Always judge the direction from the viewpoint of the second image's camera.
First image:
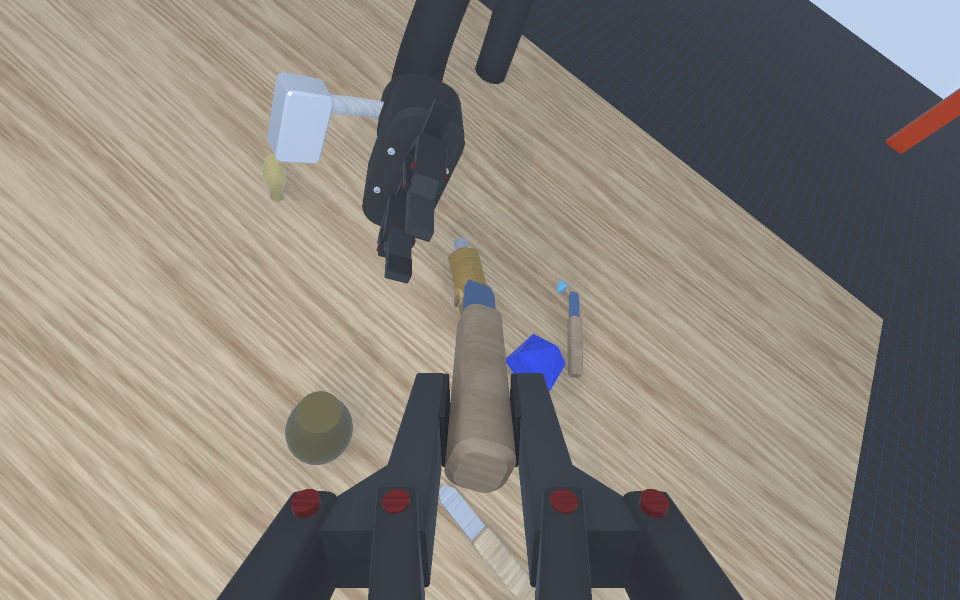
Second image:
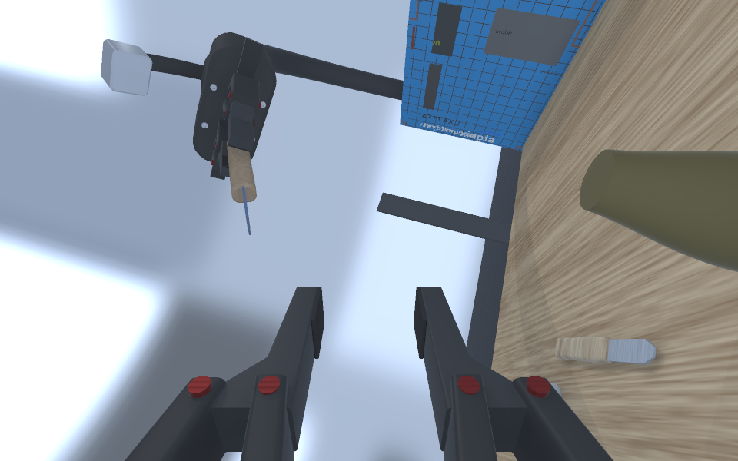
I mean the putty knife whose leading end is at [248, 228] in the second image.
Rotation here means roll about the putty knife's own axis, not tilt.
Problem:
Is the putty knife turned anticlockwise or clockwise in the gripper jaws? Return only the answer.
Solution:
Anticlockwise
